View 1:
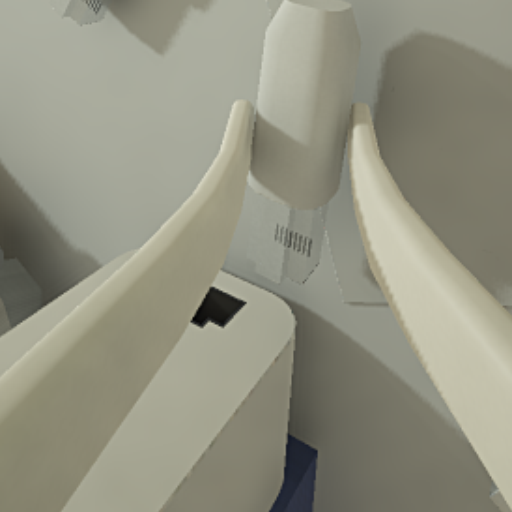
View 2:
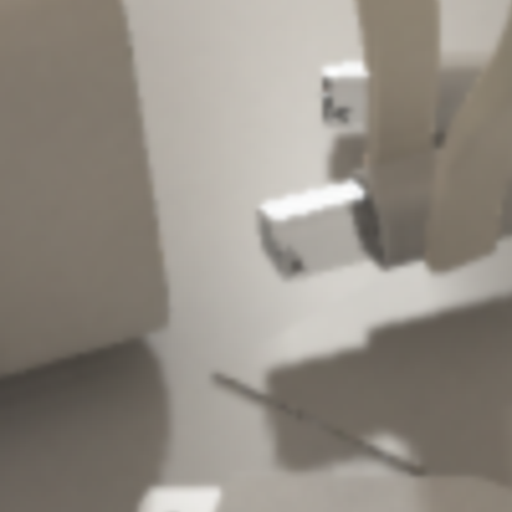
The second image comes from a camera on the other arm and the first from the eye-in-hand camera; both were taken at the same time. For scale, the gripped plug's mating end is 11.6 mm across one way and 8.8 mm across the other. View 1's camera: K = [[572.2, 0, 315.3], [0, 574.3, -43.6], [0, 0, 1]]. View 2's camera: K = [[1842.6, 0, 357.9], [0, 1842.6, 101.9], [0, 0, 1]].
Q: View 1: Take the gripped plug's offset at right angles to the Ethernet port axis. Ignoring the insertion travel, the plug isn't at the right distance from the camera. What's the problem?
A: It's too close to the camera.
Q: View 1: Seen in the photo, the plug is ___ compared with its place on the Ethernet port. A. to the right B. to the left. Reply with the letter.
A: A
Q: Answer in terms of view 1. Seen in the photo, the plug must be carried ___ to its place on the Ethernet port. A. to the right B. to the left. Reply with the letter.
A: B
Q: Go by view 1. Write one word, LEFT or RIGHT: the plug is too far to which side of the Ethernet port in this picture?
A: RIGHT
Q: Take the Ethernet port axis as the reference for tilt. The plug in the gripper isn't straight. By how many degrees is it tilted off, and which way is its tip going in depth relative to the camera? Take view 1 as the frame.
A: 3°, tip away from the camera
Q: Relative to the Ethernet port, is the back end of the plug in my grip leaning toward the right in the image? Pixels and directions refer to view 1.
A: Yes
